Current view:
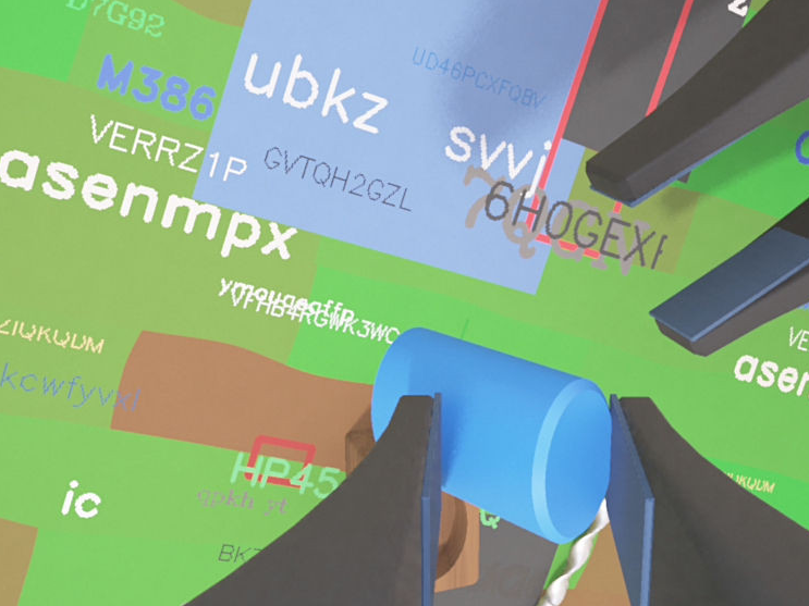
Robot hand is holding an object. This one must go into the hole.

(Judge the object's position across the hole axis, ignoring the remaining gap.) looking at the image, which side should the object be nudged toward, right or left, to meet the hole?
right
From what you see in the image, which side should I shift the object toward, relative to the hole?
The right
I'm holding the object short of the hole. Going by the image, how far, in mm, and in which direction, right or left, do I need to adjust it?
15.9 mm, right
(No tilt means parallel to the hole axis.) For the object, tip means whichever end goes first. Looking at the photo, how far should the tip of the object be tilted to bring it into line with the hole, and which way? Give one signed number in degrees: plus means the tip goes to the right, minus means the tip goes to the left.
23°
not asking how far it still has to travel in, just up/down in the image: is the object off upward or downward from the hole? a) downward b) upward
b
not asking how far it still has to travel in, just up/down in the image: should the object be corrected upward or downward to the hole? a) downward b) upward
a
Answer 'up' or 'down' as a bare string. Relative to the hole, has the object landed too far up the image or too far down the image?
up
